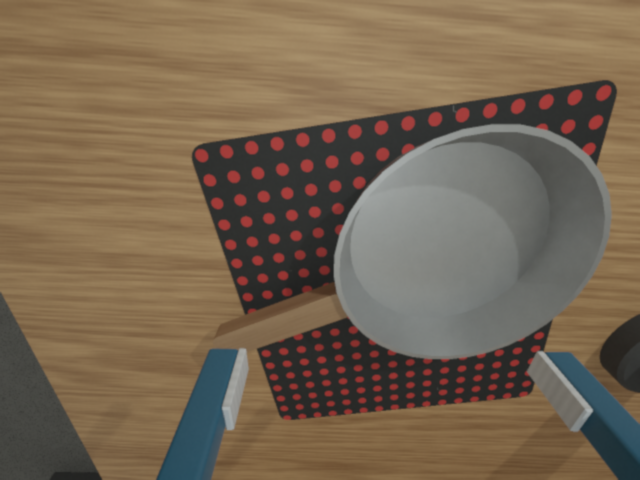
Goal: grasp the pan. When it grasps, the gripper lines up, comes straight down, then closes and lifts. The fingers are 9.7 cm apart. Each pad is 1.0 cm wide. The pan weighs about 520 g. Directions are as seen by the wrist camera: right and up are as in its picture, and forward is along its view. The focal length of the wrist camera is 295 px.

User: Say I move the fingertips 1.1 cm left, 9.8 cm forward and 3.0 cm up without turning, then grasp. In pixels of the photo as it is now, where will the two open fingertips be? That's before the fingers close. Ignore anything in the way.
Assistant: (267, 254) and (411, 256)

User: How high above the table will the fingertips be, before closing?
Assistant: 1.6 cm

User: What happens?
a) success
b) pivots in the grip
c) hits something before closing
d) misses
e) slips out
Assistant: b
